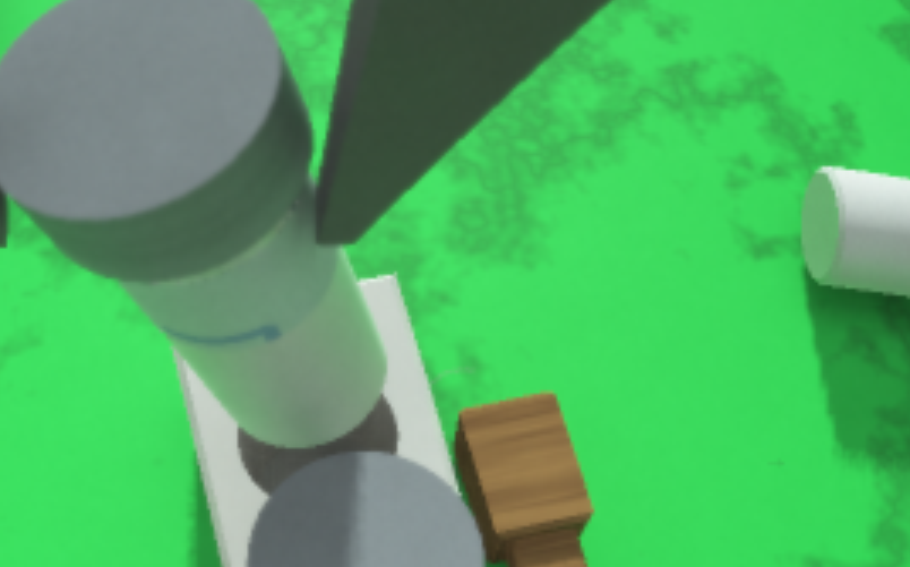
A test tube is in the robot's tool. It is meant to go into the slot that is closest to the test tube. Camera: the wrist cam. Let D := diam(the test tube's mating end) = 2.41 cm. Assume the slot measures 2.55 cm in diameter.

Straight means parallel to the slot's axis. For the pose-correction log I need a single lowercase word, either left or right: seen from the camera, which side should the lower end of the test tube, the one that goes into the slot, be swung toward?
left
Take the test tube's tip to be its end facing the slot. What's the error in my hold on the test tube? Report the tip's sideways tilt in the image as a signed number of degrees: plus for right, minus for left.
10°
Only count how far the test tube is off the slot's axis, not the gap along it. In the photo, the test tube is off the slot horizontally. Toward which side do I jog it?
The right side
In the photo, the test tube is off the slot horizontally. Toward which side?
The left side
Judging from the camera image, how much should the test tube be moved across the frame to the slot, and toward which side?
0.9 mm toward the right
